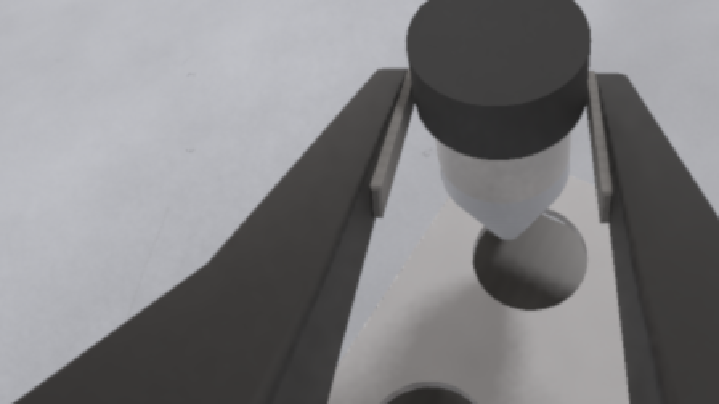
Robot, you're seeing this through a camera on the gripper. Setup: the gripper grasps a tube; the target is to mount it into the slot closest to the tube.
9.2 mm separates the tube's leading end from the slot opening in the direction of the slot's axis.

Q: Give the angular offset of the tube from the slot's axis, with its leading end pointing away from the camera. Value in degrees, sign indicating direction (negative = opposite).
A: 0
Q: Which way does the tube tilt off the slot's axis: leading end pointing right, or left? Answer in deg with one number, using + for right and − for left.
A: 2
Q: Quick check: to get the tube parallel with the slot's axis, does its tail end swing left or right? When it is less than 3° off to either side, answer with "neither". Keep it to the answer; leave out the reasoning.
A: neither
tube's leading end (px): (508, 226)
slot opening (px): (530, 255)
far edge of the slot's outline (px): (530, 205)
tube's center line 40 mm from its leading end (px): (500, 69)
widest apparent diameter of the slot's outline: 115 px
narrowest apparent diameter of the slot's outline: 104 px
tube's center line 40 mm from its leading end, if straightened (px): (509, 69)
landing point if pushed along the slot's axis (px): (508, 254)
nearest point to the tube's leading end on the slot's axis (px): (531, 228)
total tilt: 2°
